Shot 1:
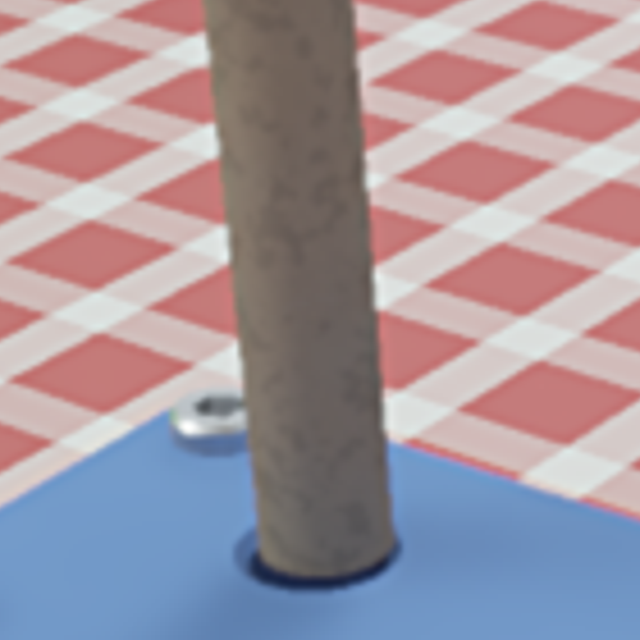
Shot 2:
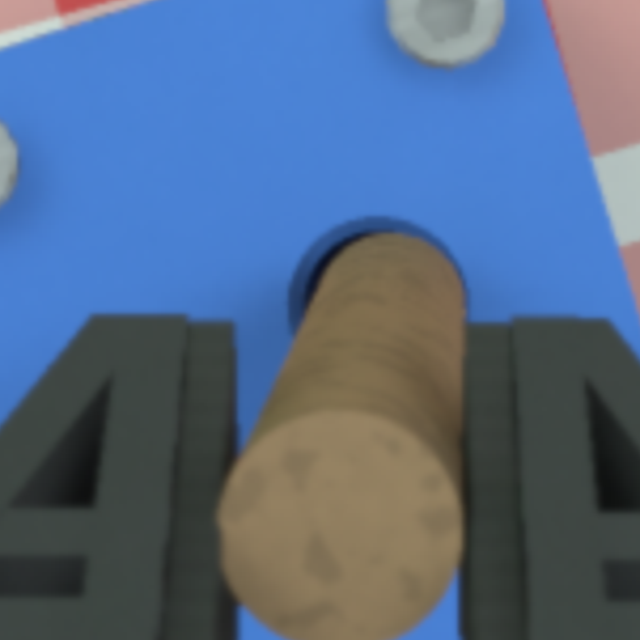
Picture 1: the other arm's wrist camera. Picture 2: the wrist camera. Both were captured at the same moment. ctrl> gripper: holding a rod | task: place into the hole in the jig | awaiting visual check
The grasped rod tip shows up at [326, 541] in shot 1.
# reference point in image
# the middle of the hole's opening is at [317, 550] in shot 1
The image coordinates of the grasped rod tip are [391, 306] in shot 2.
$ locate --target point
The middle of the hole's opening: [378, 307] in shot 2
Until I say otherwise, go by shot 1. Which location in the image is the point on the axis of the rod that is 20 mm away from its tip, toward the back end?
[300, 243]
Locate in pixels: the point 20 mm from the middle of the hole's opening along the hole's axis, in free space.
[301, 250]
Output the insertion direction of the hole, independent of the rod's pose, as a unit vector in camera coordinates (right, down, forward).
[0.04, 0.80, 0.60]
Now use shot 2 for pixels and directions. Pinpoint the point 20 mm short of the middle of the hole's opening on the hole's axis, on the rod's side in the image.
[378, 354]
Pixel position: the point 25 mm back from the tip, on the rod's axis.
[379, 360]
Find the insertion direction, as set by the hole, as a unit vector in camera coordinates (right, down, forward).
[0.00, -0.15, 0.99]
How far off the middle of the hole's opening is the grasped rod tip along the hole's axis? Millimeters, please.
0 mm
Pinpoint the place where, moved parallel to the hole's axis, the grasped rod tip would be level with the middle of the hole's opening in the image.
[391, 306]
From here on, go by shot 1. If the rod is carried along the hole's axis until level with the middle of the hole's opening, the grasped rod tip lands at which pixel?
[327, 545]
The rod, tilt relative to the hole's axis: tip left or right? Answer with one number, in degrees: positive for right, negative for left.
1.9
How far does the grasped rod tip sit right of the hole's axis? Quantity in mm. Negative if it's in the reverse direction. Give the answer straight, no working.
1
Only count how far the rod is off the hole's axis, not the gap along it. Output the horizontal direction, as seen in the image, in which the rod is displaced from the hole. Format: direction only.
right
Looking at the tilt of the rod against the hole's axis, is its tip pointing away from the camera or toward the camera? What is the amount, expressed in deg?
0.1° away
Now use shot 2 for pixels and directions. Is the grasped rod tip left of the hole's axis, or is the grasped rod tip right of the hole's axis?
right
